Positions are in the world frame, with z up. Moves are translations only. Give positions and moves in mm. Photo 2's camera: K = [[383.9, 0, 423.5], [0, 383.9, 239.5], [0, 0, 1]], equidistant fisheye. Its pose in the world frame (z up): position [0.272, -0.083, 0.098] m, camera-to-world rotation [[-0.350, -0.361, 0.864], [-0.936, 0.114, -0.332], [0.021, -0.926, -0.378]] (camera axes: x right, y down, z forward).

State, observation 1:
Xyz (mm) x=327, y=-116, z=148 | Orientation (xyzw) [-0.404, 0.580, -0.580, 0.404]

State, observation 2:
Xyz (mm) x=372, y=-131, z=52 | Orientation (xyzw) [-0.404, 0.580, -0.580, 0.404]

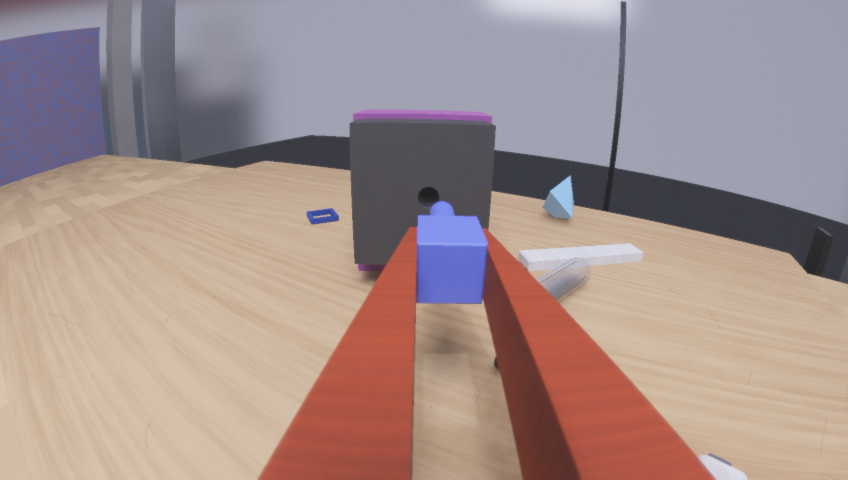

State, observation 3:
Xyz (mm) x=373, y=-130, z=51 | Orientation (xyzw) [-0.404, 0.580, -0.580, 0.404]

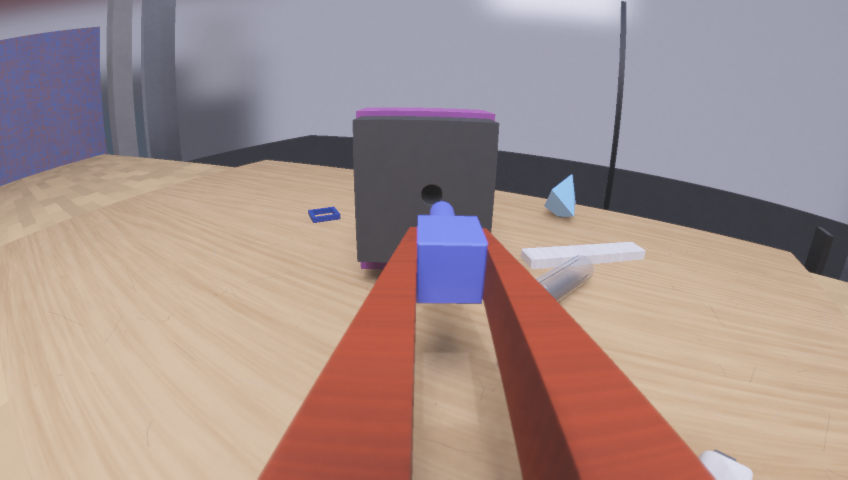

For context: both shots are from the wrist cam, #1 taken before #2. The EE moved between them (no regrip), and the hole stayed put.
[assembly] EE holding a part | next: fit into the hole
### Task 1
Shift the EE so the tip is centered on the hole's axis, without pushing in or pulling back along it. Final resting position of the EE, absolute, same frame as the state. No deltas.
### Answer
x=374, y=-127, z=51
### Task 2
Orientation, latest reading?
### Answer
[-0.404, 0.580, -0.580, 0.404]
